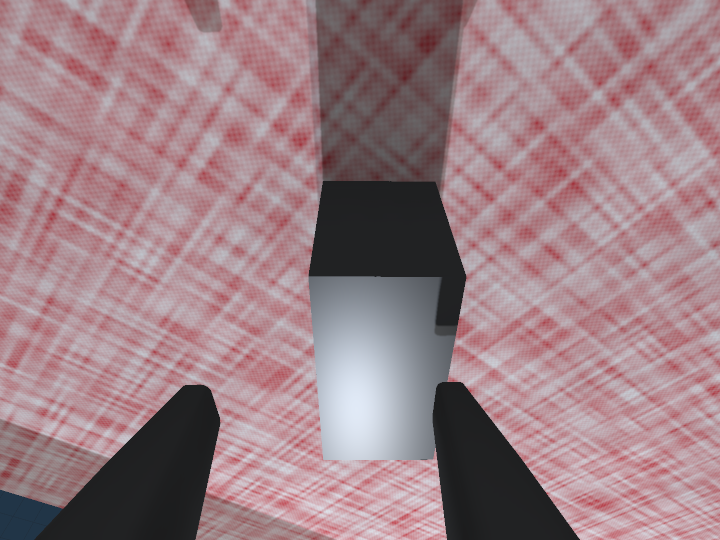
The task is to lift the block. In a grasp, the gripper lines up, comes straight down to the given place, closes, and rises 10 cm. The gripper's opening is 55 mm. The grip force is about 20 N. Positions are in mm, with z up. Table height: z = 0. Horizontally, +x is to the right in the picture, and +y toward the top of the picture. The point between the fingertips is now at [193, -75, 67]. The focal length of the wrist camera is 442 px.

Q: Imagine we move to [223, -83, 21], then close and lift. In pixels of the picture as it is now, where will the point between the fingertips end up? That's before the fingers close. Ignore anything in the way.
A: [421, 307]

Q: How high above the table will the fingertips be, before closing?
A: 21 mm

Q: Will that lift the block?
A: No.
